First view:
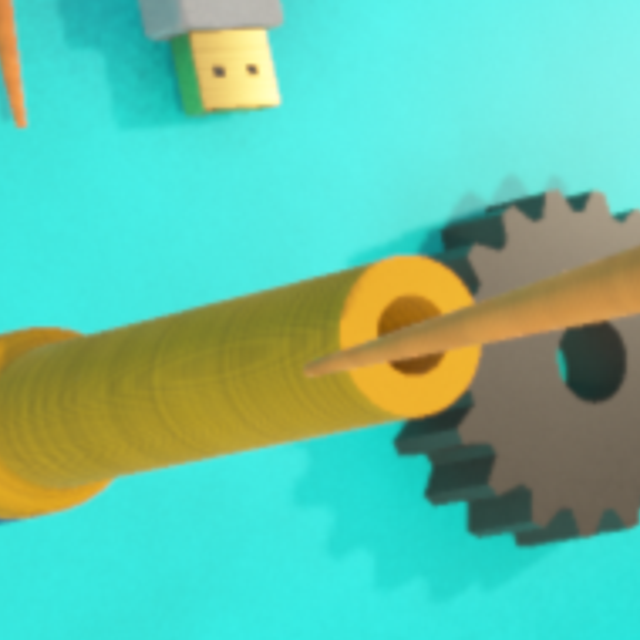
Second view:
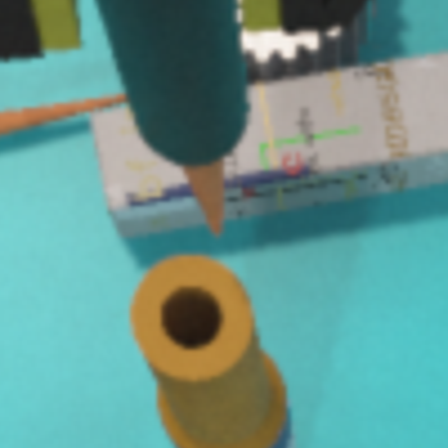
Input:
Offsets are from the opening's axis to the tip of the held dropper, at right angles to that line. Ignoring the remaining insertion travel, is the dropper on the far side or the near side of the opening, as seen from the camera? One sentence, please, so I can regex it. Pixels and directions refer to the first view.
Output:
It is on the near side.
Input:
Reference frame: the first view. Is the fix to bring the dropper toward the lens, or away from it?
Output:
Away from the lens, 9.8 mm.
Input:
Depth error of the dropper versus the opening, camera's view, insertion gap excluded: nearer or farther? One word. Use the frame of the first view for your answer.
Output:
nearer
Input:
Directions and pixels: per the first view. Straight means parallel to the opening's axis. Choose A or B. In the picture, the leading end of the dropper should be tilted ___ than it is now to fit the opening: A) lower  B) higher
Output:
B
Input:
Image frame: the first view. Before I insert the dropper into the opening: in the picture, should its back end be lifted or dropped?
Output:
Dropped
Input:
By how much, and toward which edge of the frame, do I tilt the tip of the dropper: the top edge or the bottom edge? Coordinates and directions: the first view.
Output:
2° toward the top edge
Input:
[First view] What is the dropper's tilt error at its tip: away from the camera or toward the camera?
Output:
The tip is off by 2° toward the camera.
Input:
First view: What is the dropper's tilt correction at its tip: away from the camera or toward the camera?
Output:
The tip needs 2° away from the camera.
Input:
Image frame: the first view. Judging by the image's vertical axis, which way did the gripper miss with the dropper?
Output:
Down
